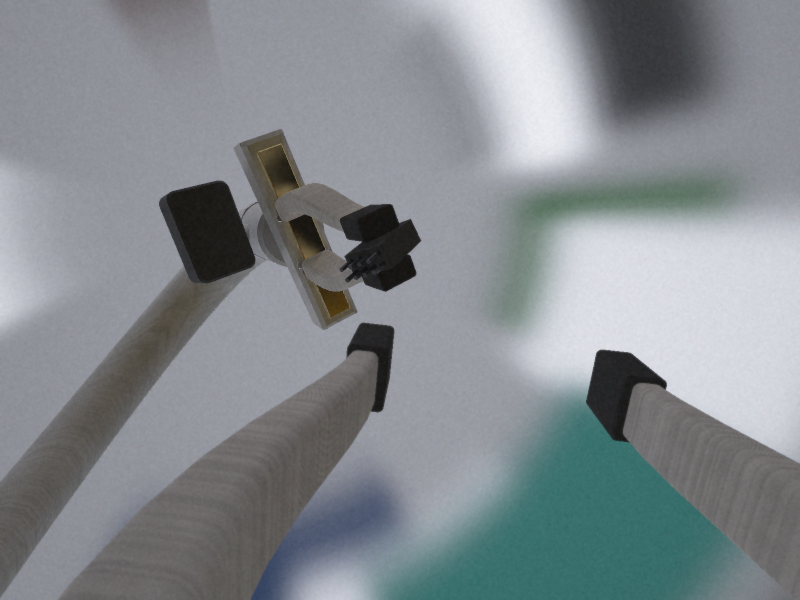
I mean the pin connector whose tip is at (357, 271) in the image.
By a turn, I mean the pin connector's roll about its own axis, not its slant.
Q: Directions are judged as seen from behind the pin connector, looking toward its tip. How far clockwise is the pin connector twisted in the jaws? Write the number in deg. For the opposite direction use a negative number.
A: +6

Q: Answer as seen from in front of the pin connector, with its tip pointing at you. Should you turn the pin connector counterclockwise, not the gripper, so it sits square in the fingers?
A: no
